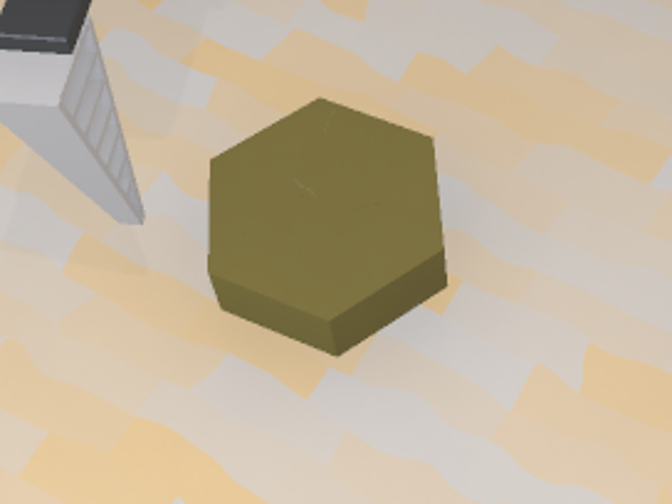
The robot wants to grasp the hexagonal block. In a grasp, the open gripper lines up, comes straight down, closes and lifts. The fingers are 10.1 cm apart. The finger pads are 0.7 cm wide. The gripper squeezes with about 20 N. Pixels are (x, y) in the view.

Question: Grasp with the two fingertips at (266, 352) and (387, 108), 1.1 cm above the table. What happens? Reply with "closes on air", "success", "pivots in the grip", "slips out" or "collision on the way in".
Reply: success
